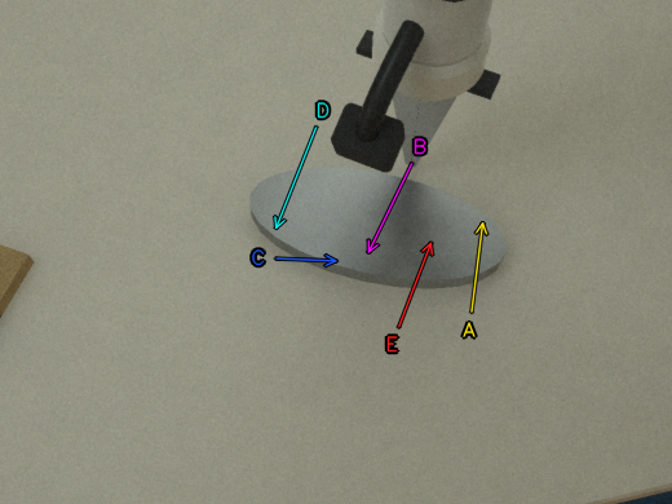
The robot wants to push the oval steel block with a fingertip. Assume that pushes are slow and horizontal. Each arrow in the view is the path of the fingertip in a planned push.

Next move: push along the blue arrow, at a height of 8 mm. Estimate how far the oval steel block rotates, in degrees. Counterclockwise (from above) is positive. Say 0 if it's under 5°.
0
